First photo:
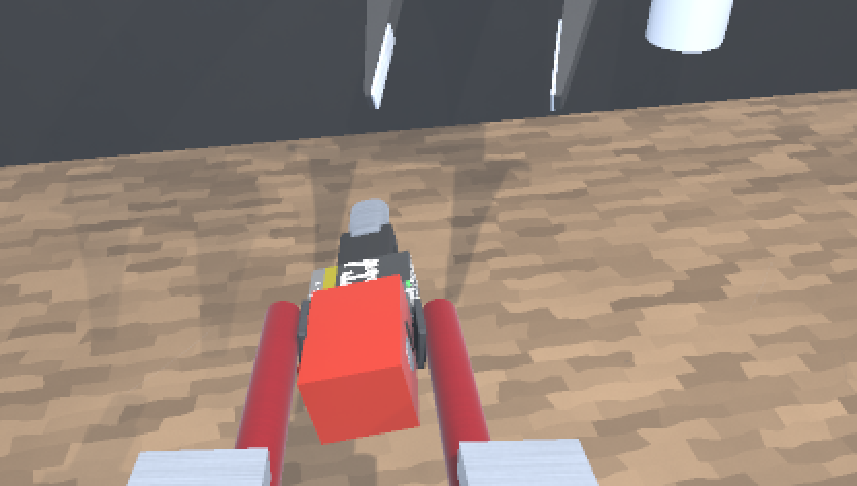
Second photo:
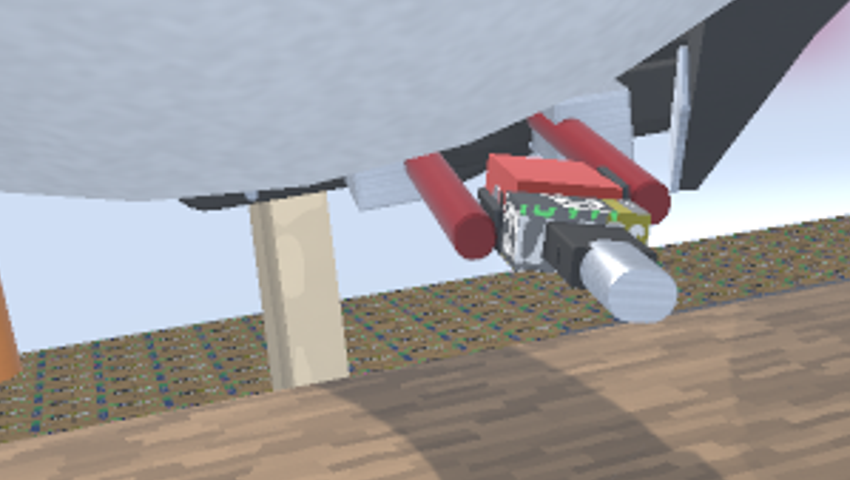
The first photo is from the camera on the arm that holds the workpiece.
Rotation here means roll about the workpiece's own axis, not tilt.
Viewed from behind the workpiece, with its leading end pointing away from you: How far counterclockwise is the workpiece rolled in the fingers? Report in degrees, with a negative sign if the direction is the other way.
14.5
